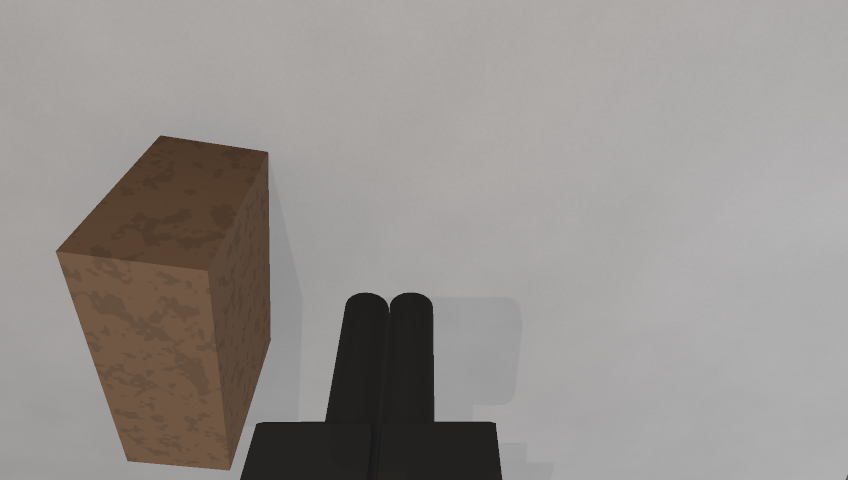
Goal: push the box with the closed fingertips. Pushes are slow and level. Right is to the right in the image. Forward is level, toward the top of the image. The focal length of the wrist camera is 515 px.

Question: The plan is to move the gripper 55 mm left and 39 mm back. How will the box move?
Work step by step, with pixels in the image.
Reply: The push goes from (390, 317) to (209, 408).
In the image, it goes mostly left.
The center of mass is at (196, 309). Projected to the push's height, it's at (192, 317).
The push's line passes below the center of mass.
Pushing left, below the center of mass, turns it clockwise.
Answer: It slides, and turns clockwise by about 25° (seen from above).

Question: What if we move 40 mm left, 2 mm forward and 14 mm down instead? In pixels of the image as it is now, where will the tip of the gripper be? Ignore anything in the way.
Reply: (244, 271)
